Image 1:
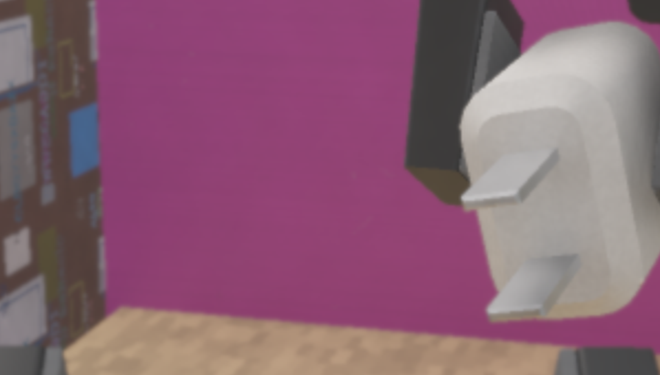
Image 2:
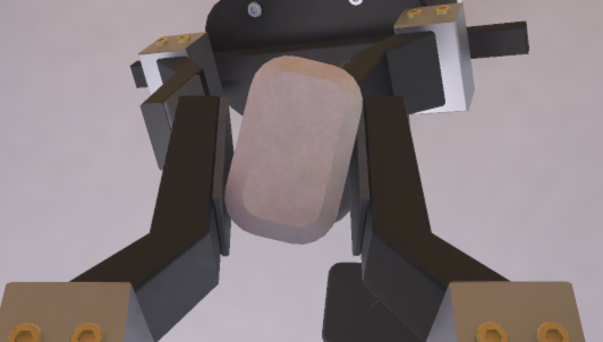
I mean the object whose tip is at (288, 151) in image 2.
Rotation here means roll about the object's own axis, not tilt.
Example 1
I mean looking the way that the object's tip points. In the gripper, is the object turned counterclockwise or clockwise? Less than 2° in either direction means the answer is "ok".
Clockwise
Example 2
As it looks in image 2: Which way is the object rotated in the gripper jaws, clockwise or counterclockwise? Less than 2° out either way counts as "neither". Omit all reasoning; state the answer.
Clockwise
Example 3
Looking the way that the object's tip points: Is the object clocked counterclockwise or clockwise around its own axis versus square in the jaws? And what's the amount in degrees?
Clockwise, 13°
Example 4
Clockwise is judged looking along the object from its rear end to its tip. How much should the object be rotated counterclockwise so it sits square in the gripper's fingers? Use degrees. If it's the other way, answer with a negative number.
+13
